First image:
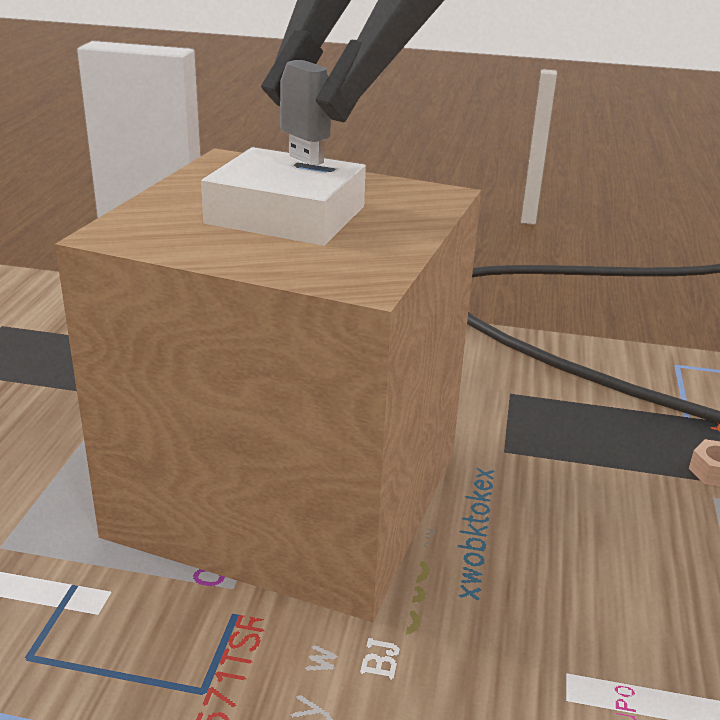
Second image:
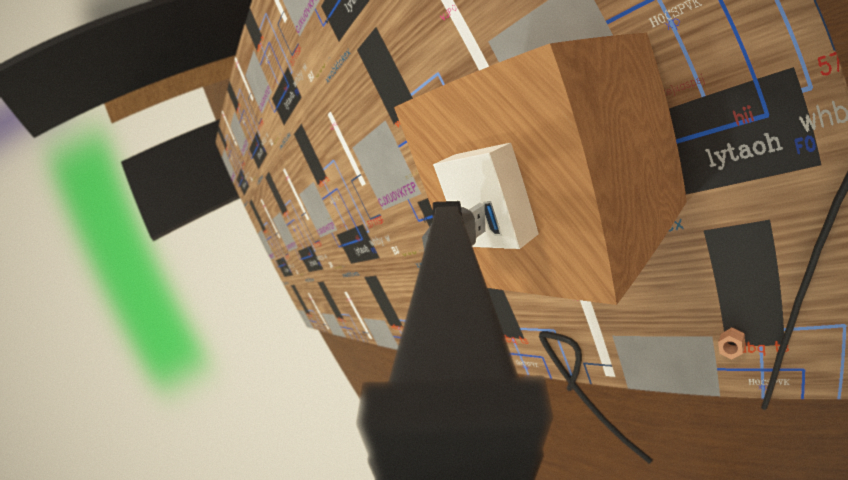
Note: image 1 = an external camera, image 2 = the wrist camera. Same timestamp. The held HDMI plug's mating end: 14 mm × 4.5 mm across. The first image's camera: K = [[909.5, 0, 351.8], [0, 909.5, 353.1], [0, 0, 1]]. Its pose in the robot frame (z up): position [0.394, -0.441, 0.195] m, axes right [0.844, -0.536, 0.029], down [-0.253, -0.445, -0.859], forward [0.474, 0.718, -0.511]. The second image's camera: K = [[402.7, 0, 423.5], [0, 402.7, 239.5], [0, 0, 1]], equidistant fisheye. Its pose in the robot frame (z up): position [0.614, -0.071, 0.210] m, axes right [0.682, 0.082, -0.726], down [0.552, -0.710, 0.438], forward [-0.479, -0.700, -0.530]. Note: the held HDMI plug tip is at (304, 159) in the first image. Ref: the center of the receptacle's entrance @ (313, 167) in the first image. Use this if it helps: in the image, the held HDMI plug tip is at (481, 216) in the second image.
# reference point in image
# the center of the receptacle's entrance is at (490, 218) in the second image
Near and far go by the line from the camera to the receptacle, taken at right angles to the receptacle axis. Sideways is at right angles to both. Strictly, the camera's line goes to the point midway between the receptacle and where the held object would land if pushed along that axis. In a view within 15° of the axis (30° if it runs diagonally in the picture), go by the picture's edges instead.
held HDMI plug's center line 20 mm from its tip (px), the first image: (305, 100)
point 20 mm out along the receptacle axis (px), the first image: (314, 109)
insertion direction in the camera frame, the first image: [-0.03, 0.86, 0.51]
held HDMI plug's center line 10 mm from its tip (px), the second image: (466, 226)
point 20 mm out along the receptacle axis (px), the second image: (460, 238)
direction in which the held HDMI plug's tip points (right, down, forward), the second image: [0.74, -0.47, 0.49]
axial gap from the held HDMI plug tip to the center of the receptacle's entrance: 3.3 mm
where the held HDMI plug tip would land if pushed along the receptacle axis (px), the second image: (486, 213)
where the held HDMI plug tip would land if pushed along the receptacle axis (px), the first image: (304, 168)
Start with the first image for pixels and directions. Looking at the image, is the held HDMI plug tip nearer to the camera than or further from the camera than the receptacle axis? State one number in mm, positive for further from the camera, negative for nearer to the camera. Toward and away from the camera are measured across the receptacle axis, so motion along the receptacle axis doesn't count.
-0.5
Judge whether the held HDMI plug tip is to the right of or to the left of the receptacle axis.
left
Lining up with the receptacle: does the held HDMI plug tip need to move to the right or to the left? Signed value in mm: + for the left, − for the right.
-3.2
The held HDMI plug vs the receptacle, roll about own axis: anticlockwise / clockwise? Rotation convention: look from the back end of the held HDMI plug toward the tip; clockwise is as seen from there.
clockwise
